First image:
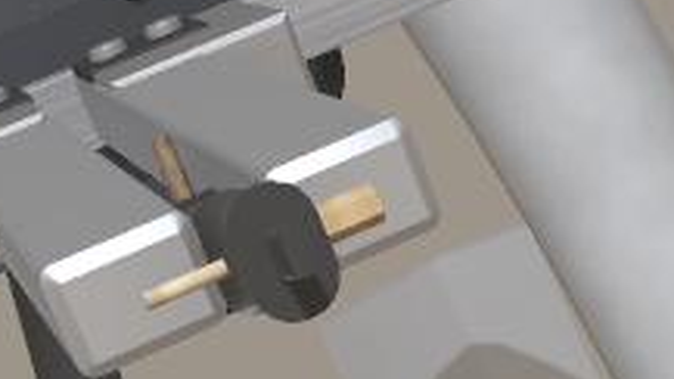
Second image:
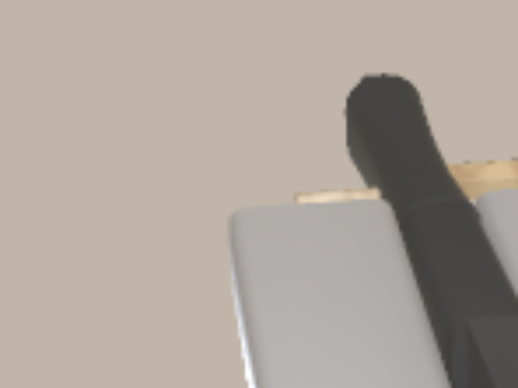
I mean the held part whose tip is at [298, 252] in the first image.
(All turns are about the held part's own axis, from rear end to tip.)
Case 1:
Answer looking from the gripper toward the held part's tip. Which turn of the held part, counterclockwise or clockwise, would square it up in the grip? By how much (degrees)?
0°
